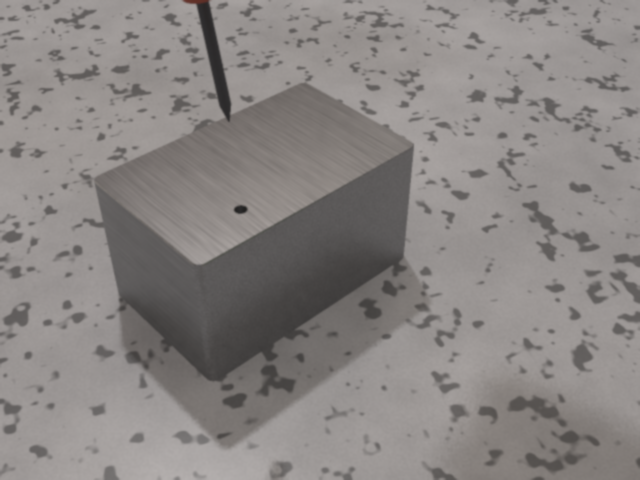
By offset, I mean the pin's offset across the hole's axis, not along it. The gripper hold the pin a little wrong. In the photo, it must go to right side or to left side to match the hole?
Right side

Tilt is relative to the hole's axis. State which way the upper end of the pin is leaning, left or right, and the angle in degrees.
Left, 7 degrees

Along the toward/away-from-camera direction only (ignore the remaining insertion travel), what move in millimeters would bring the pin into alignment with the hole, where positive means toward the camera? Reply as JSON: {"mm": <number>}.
{"mm": -8.4}

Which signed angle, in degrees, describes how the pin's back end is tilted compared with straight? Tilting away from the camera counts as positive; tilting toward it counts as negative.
+7°
